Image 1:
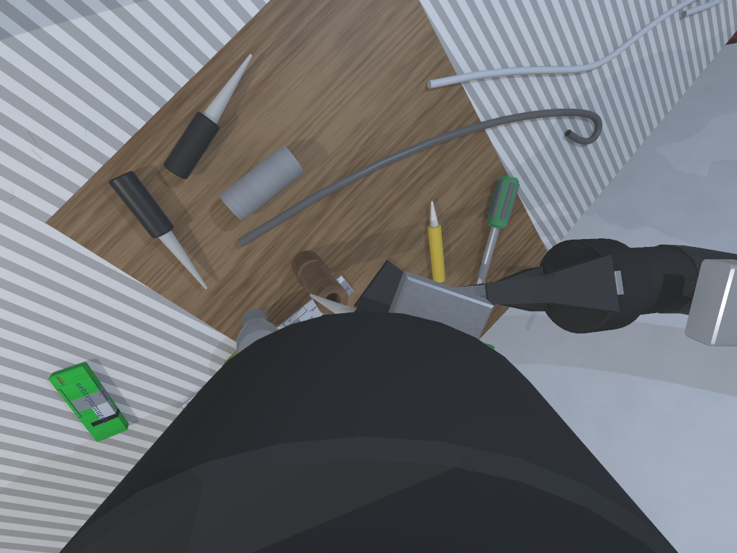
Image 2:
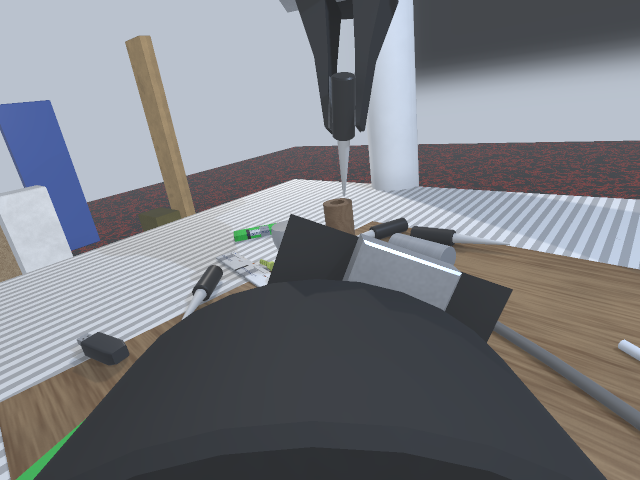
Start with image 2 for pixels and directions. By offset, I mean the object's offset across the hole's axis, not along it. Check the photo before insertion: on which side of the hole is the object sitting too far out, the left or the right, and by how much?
The right, 6 mm
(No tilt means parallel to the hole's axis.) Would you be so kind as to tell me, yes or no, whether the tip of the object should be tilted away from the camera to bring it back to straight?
No
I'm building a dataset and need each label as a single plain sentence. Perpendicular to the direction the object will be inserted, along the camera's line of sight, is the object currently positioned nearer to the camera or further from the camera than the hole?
It is positioned further from the camera.
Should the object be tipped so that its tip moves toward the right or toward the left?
Its tip should move toward the right.
